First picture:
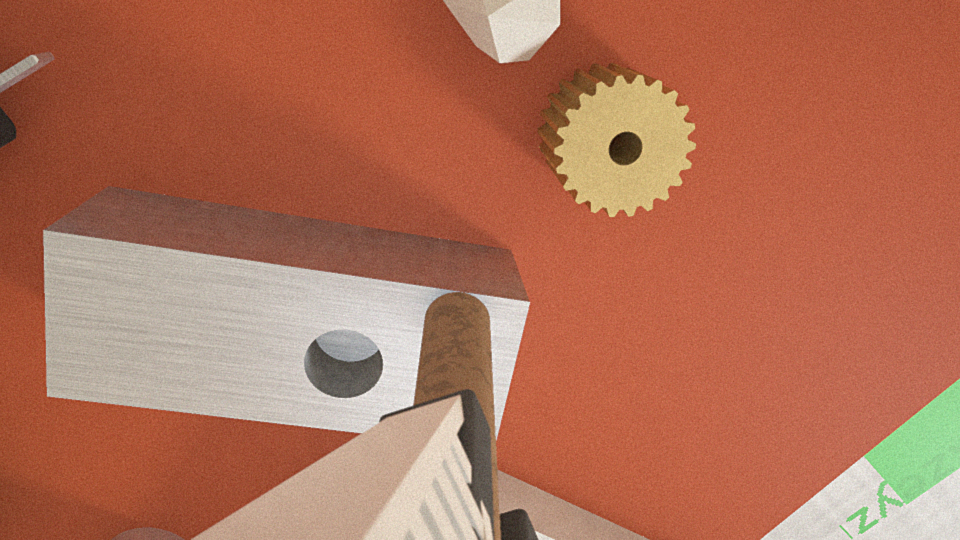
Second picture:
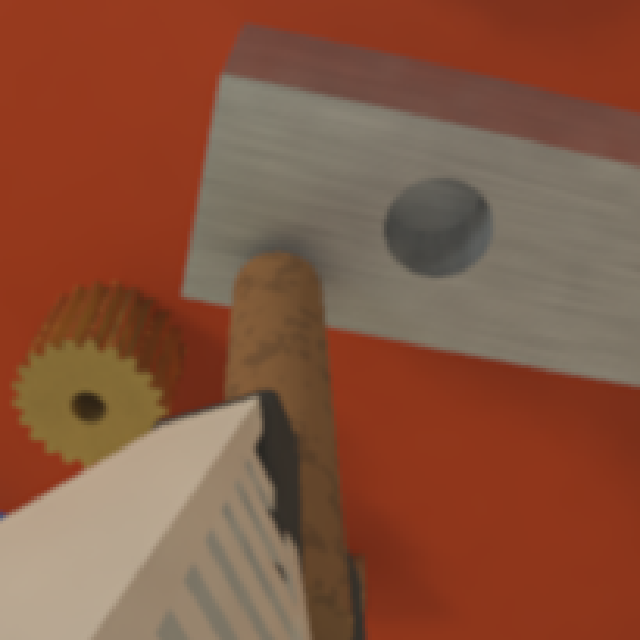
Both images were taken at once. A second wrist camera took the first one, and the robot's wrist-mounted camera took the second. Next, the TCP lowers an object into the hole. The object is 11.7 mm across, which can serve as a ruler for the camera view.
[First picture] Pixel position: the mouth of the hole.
[343, 364]
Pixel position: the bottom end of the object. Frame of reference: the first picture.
[457, 321]
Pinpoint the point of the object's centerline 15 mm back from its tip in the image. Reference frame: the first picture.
[455, 366]
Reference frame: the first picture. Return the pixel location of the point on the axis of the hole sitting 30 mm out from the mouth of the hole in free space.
[324, 468]
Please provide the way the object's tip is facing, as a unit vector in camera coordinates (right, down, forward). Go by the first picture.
[0.00, -0.40, 0.92]
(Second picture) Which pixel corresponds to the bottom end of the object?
[277, 292]
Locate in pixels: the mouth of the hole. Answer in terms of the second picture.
[439, 228]
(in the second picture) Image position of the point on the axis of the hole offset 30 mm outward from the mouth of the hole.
[461, 355]
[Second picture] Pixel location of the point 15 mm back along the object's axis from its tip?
[278, 351]
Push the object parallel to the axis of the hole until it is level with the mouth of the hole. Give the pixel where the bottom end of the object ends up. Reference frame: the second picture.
[278, 284]
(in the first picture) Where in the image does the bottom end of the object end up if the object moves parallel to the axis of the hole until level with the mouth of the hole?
[456, 316]
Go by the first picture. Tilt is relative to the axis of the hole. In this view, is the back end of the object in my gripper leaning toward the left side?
Yes
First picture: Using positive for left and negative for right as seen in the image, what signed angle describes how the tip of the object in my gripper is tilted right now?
-4°
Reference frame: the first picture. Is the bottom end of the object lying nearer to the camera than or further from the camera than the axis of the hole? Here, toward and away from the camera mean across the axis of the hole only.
Nearer
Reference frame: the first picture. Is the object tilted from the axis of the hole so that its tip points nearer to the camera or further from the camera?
Nearer
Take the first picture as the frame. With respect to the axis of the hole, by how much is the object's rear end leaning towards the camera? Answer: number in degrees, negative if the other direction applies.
-2
